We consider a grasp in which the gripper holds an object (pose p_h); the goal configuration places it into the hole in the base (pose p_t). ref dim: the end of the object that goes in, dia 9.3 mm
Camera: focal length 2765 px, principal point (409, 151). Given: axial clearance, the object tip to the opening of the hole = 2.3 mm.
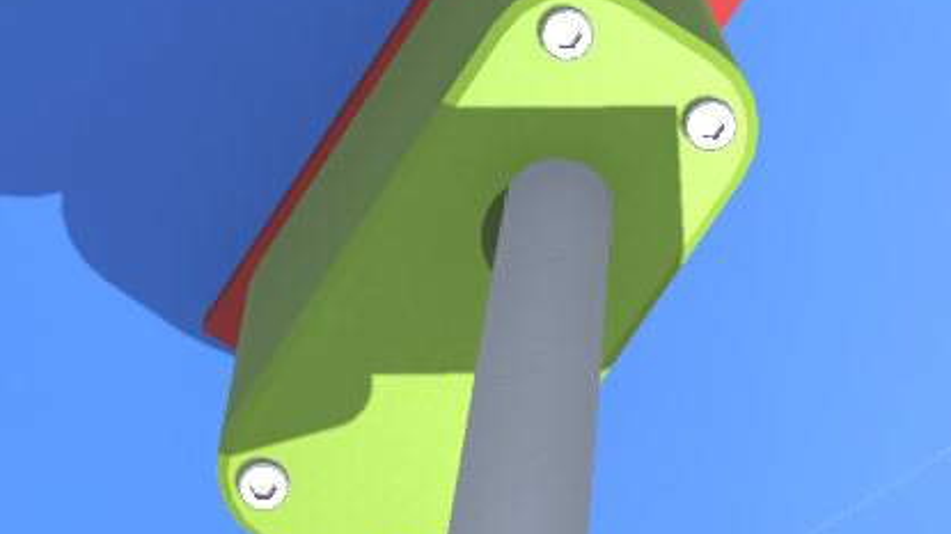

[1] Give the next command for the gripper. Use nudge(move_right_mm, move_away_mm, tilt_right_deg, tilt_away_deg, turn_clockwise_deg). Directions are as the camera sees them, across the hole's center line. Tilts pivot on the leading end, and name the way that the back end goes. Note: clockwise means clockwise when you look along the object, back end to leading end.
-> nudge(-1.7, 3.4, 7, -6, 0)
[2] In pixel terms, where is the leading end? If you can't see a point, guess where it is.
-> (558, 204)
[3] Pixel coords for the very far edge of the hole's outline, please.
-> (555, 296)
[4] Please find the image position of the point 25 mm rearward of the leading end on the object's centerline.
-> (543, 327)
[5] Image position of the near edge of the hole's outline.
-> (534, 176)
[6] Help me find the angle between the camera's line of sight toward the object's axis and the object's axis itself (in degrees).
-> 23
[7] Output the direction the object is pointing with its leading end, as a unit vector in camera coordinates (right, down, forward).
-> [0.10, -0.36, 0.93]
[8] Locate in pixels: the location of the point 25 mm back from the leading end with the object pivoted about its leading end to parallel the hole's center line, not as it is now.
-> (575, 292)
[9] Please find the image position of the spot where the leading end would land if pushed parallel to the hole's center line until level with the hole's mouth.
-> (557, 196)
